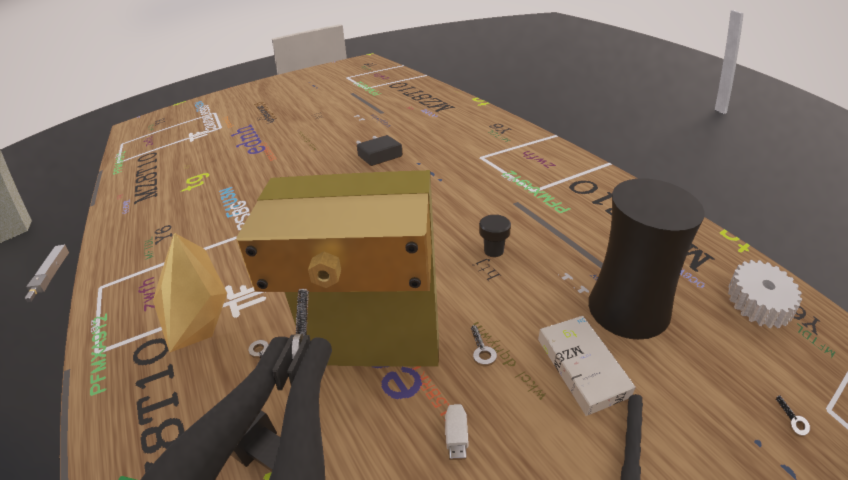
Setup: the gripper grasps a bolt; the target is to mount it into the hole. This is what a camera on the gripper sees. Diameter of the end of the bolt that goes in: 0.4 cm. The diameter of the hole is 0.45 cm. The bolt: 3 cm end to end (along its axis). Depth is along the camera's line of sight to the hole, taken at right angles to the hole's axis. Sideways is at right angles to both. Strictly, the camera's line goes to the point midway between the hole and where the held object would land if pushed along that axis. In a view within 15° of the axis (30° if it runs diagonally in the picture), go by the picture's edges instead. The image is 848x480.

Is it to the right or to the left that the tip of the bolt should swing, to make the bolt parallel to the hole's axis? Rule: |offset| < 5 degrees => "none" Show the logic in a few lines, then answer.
Tip at [303, 291]
10 mm back along its center line: [302, 317]
If it were straight, that would be at [296, 311]
The difference has a component of 6.5 px to the right
At about 2.9 px/mm, that's 6.5 / 2.9 = 2.2 mm
Its back end leans asin(2.2 / 10) = 13° that way, so its tip points to the left
Answer: right
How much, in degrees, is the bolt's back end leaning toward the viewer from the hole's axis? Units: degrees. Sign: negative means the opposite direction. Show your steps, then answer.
If it were straight, the bolt would be seen about 45° from end-on
It's seen about 63° from end-on
Its back end leans 63 - 45 = 18° away from the viewer, so its tip points toward the viewer
Answer: -18
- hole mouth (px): [323, 275]
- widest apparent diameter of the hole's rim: 12 px
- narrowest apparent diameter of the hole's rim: 9 px
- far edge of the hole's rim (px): [321, 280]
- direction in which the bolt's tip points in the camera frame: [-0.07, -0.84, 0.54]
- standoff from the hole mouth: 9.6 mm
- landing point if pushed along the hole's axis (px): [309, 274]
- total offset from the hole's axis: 5.2 mm
